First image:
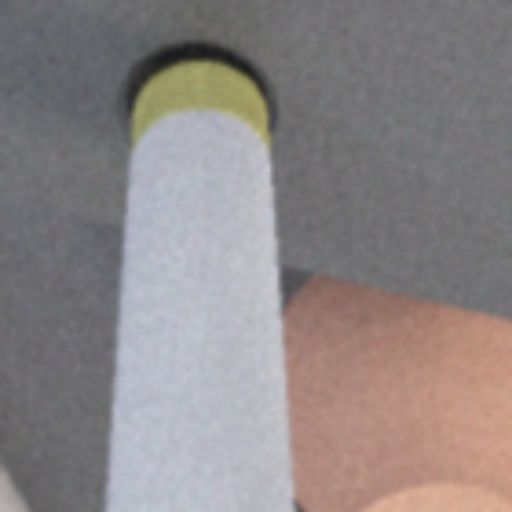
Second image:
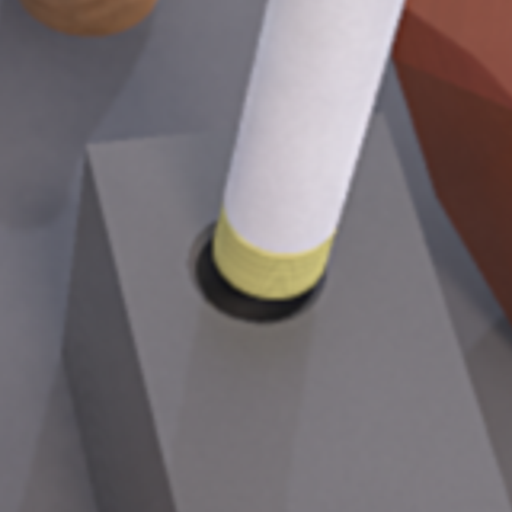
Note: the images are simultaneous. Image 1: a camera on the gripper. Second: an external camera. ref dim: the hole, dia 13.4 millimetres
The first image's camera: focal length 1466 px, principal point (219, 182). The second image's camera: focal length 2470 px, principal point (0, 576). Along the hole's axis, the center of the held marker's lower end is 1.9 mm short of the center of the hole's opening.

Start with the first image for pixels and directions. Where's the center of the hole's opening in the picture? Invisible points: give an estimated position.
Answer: (197, 110)

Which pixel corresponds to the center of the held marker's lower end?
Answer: (200, 113)

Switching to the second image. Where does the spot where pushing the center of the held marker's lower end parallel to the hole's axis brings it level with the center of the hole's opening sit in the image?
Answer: (265, 267)

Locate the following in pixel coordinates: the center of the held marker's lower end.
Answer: (268, 256)

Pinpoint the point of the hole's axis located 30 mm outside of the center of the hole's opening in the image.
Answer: (299, 84)

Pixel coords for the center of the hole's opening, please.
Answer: (257, 267)

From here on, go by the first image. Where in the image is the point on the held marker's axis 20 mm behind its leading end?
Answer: (200, 246)

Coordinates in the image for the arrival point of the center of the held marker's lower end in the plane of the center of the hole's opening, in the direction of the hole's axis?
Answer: (200, 102)

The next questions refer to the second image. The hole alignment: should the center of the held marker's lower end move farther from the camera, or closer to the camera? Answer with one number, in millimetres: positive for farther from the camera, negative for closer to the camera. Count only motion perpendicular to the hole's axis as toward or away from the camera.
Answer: -0.3

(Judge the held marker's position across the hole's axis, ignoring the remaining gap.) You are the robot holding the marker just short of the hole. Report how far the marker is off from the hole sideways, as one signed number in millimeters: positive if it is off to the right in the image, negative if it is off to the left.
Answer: +0.9 mm

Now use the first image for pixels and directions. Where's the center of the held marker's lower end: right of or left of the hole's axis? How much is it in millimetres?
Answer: 0.3 mm right

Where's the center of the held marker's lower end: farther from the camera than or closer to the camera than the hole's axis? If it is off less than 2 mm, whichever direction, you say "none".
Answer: none
